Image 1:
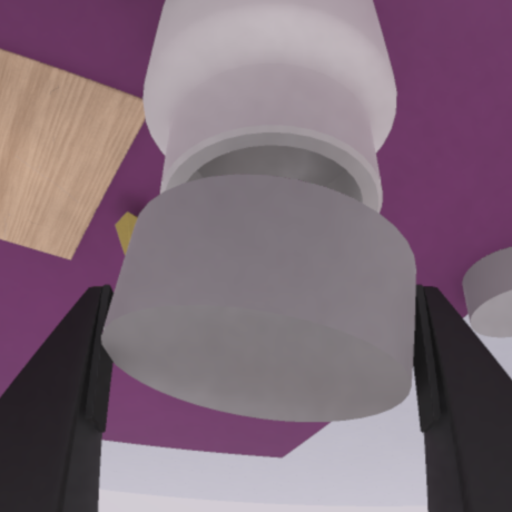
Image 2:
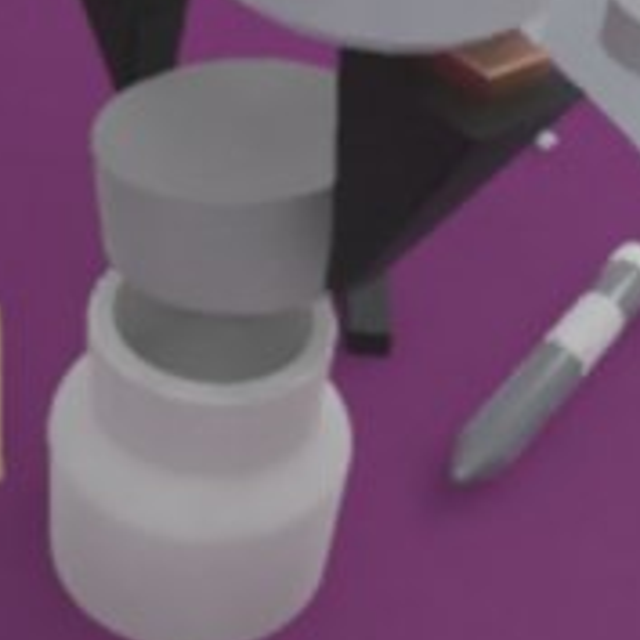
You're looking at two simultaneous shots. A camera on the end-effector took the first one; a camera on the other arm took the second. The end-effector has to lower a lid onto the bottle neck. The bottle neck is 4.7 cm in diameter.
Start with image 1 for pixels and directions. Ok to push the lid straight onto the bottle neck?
Not yet. Swing the lid's rear end 9° right and 3° closer to the camera, pivoting on its leading end. Shift the lid 5.9 mm farther from the camera. Then push it straight on.
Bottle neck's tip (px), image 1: [271, 210]
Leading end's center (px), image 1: [272, 265]
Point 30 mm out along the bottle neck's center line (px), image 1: [272, 340]
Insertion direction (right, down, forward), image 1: [0.00, -0.85, 0.52]
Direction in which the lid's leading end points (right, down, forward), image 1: [0.15, -0.87, 0.47]
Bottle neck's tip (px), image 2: [213, 312]
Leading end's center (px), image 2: [246, 229]
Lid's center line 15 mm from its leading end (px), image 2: [243, 158]
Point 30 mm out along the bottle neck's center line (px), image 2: [227, 184]
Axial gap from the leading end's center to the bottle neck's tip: 17.6 mm
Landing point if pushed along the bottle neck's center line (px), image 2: [237, 301]
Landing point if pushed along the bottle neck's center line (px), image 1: [271, 192]
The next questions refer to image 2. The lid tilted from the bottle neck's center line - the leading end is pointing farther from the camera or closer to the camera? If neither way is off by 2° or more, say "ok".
Closer
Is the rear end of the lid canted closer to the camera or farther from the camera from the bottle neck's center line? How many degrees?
4° farther
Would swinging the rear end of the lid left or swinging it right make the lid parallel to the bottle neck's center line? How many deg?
8° right
